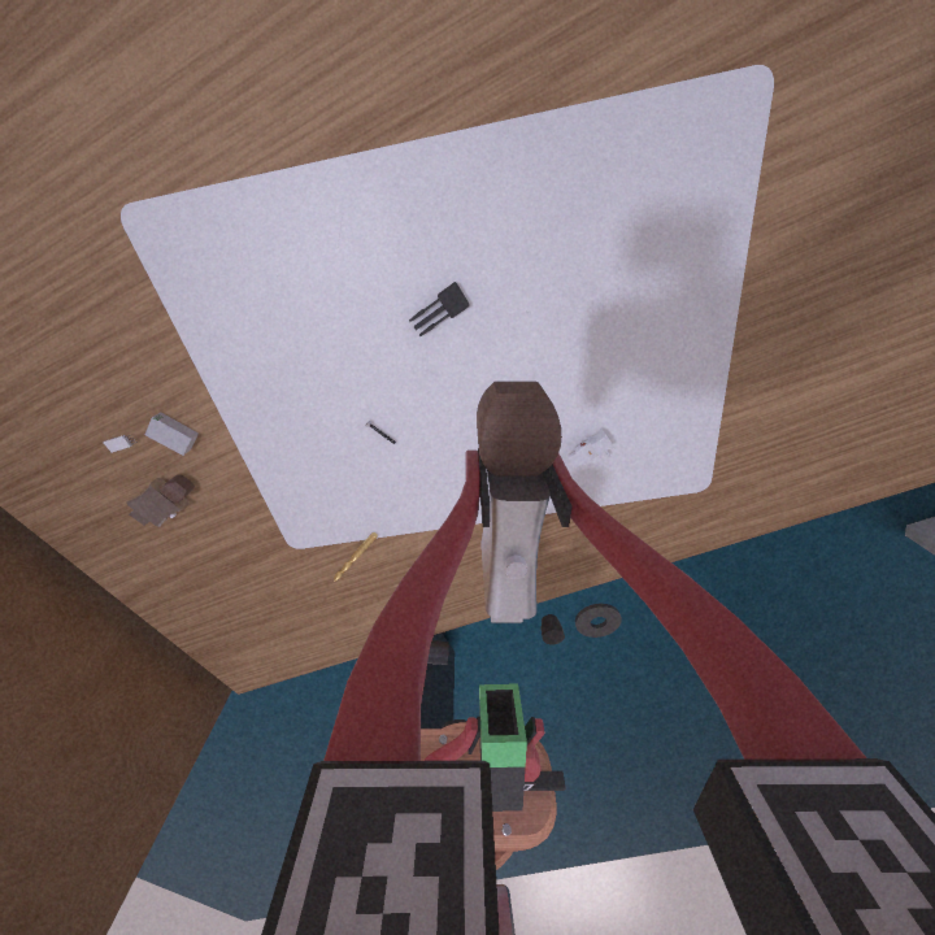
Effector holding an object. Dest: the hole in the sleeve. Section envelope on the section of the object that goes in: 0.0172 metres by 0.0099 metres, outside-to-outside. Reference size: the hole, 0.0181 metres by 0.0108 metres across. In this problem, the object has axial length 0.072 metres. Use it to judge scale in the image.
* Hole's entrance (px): (501, 711)
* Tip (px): (503, 602)
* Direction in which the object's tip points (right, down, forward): [-0.01, 0.90, 0.44]
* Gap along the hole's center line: 51.6 mm
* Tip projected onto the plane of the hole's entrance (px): (501, 710)
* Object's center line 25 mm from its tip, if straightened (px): (505, 537)
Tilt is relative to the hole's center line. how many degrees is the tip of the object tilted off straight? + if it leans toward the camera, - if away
-4°
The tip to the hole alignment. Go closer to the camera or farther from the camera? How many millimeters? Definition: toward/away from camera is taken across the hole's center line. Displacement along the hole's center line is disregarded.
0.2 mm closer
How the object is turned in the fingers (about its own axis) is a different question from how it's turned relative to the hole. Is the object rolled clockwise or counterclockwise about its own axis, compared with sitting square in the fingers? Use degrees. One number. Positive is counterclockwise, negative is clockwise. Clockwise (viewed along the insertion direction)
0
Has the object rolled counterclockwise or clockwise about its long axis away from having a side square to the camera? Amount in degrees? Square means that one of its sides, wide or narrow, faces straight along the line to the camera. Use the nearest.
8° counterclockwise
